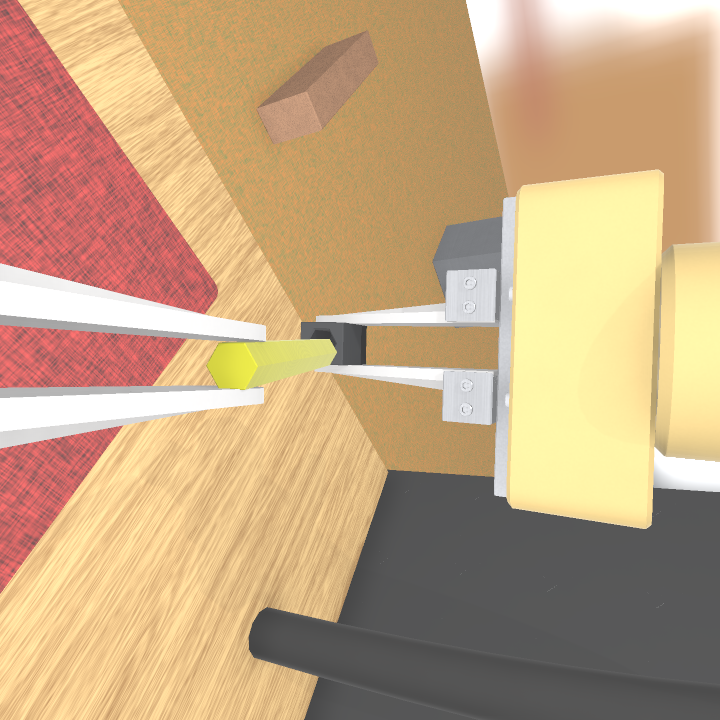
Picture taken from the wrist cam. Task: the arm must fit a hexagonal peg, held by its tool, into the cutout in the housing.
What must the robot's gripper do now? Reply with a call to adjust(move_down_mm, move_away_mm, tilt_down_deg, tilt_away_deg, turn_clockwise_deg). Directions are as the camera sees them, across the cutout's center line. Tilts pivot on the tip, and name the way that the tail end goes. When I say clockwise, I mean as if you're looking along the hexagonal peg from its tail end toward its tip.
adjust(-3.1, 6.8, -2, 13, 1)
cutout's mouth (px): (321, 343)
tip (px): (322, 352)
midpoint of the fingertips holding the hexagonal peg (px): (252, 364)
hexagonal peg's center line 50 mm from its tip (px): (281, 358)
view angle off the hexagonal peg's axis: 12.1 deg
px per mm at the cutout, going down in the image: 2.7
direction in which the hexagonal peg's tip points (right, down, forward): [0.14, -0.05, 0.99]
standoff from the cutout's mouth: 12.8 mm
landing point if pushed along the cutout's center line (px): (337, 352)
